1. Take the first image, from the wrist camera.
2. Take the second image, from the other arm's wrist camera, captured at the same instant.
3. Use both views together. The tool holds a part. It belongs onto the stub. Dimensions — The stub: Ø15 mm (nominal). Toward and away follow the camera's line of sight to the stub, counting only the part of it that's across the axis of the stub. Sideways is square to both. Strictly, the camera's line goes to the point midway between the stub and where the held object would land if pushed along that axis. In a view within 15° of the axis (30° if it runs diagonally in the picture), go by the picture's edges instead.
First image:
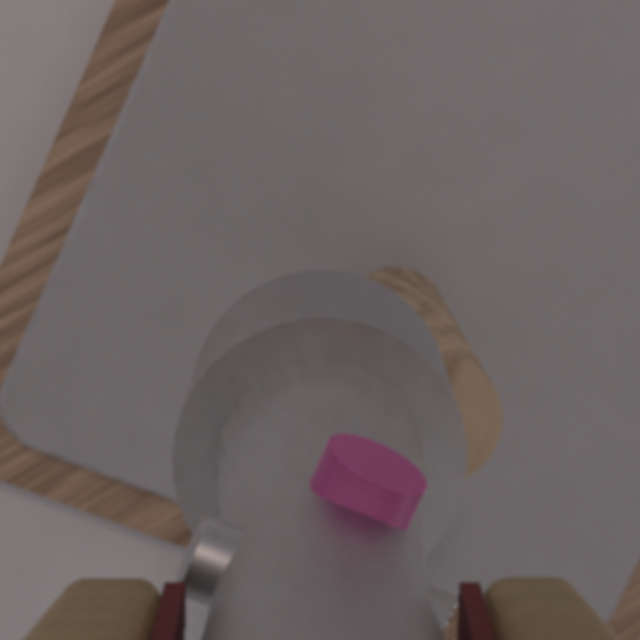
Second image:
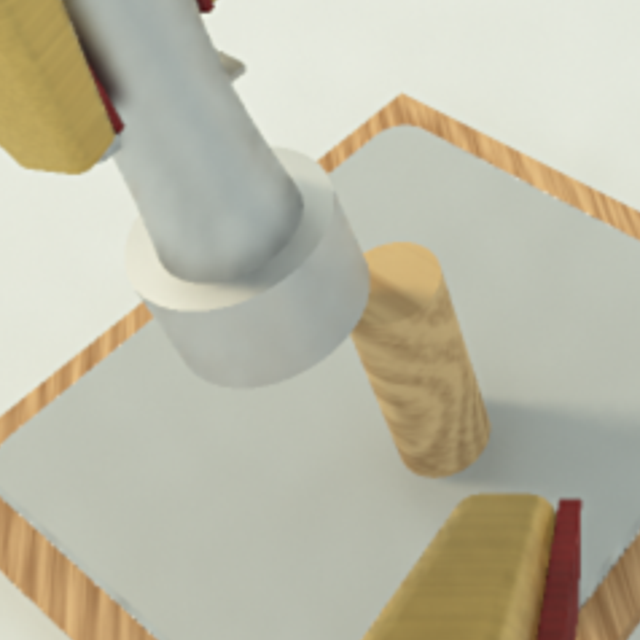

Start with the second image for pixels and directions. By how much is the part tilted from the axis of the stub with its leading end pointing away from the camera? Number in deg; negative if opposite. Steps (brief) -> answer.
If it were straight, the part would be seen about 44° from end-on
It's seen about 42° from end-on
Its rear end leans 44 - 42 = 2° towards the camera, so its leading end points away from the camera
=> 2
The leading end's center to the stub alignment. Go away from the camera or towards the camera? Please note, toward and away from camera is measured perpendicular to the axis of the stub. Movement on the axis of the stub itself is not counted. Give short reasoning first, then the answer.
The second image: leading end at (274, 304), stub at (388, 282)
The first image: leading end at (320, 393), stub at (436, 421)
Let g be the gap along the axis, d the offset away from the second image's camera, and s the offset to the right in the second image
s ≈ -14.6 mm
In the second image it looks 2.9 mm out along the axis: 0.67 g + 0.74 d + 0.04 s = 2.9
In the first image it looks -9.5 mm across the axis (right is positive): 0.95 d + 0.32 s = -9.5
Solving: g = 10.8 mm, d = -5.1 mm
=> away
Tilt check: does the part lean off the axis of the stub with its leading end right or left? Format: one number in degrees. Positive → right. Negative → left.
2
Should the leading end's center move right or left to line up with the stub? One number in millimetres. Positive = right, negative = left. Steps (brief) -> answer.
Leading end at (274, 304), stub at (388, 282)
Gap along the axis ≈ 10.9 mm
Pushed straight on, it lands at (297, 354)
Its miss has a component of 111.4 px left
Scale that way ≈ 7.64 px/mm
Offset = 111.4 / 7.64 = 14.6 mm
=> 14.6
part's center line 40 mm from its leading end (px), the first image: (321, 600)
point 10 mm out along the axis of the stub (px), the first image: (451, 458)
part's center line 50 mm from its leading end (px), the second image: (122, 27)
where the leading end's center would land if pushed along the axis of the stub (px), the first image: (314, 357)
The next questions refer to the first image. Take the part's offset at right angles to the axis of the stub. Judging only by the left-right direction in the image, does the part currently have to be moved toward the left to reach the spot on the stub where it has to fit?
No
